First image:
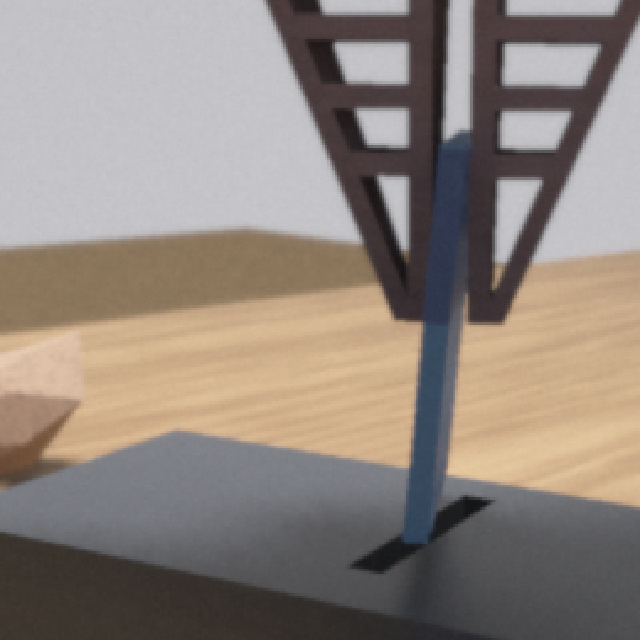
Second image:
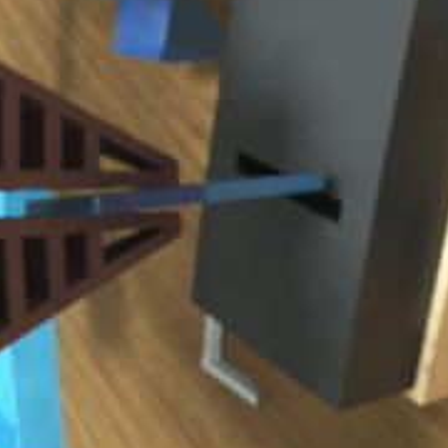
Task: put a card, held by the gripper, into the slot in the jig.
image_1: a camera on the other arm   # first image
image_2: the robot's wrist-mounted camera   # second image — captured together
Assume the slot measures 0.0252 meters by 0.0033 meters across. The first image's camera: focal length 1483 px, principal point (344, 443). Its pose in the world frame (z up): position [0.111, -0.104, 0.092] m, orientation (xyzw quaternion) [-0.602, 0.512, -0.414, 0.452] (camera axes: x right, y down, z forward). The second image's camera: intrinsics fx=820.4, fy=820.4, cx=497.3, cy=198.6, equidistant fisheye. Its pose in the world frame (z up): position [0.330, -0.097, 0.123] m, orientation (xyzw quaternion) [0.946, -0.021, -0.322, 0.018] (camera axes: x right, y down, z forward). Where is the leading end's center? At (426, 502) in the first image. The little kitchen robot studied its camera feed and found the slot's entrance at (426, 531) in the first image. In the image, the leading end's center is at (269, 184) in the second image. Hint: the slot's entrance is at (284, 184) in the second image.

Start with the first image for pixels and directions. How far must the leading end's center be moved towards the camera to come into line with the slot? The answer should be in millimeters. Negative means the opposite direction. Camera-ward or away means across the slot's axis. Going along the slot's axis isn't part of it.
0.1
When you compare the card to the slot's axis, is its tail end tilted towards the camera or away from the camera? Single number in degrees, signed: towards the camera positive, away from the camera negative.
0
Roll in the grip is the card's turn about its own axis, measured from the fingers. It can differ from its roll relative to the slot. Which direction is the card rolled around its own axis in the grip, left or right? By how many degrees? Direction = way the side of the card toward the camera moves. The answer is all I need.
Right, 1 deg
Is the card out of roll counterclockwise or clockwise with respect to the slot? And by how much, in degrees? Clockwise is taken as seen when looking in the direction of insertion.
Counterclockwise, 19 deg
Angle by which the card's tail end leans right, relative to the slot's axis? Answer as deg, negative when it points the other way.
3
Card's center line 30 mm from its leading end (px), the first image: (460, 160)
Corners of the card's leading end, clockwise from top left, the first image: (426, 465), (448, 468), (427, 546), (401, 543)
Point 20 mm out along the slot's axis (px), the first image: (438, 309)
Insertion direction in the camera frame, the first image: [-0.03, 0.97, 0.25]
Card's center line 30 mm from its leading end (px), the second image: (71, 205)
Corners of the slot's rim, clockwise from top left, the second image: (237, 149), (343, 201), (339, 225), (234, 170)
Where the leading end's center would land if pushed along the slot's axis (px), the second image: (284, 183)
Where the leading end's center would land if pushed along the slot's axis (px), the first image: (425, 530)
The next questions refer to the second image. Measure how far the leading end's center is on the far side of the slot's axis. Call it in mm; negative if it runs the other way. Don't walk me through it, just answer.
0.0
